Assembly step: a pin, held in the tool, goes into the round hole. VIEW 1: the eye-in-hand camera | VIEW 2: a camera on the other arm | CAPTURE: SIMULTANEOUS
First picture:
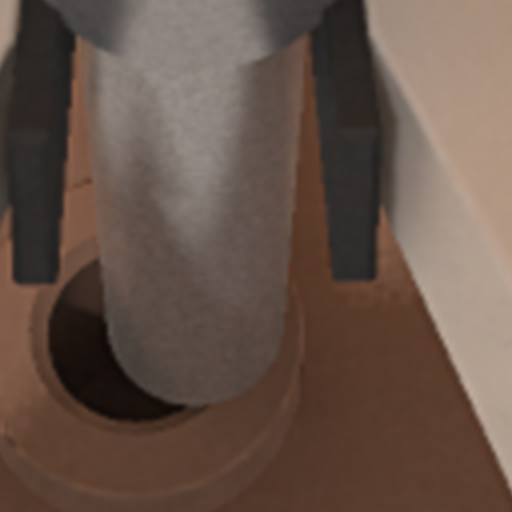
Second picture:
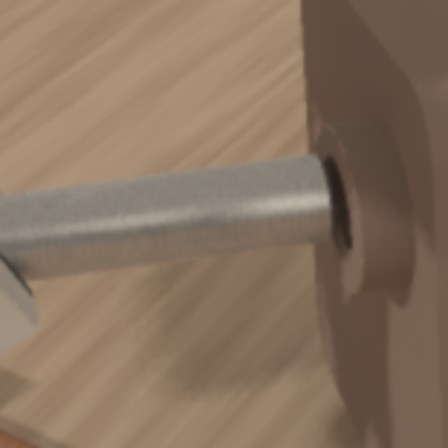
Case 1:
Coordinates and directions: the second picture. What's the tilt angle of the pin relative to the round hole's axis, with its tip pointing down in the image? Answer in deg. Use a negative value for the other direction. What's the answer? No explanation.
0
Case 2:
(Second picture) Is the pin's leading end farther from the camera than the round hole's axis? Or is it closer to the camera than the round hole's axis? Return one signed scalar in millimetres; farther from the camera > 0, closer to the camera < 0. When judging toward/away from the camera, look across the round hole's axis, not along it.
4
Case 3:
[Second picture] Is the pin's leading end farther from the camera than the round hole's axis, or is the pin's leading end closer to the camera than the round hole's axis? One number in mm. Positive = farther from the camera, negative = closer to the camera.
4
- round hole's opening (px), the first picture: (136, 327)
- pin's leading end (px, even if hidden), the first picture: (195, 322)
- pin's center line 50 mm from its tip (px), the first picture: (192, 26)
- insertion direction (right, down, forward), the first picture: [0.01, 0.56, 0.83]
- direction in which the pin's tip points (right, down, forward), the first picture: [0.01, 0.56, 0.83]
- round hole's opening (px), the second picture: (337, 209)
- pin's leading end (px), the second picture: (326, 196)
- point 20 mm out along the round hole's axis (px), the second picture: (209, 226)
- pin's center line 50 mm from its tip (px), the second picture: (9, 239)
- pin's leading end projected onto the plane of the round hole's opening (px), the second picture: (329, 196)
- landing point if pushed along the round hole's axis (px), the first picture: (195, 324)
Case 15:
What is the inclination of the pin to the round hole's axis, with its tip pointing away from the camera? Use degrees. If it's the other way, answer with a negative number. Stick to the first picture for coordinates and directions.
0
